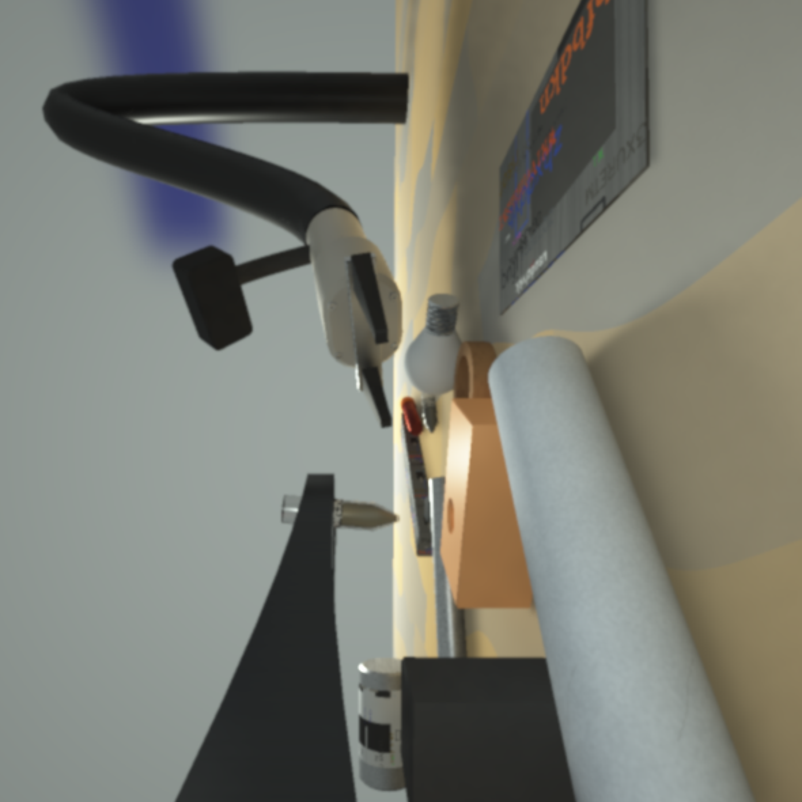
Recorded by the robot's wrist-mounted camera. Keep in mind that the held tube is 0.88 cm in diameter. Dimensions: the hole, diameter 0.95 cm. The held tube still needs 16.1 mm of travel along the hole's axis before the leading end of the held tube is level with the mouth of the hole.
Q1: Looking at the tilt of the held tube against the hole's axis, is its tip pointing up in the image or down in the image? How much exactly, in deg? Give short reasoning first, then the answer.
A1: Tip at [399, 518]
30 mm back along its center line: [304, 510]
If it were straight, that would be at [304, 518]
The difference has a component of 7.3 px up in the image
At about 3.23 px/mm, that's 7.3 / 3.23 = 2.3 mm
Its tail end leans asin(2.3 / 30) = 4° that way, so its tip points down in the image
Final answer: Down, 4 deg
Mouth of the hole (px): [450, 516]
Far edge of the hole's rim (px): [447, 516]
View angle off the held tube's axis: 81 deg
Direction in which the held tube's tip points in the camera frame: [0.99, 0.10, 0.07]
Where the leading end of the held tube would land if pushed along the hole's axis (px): [449, 519]
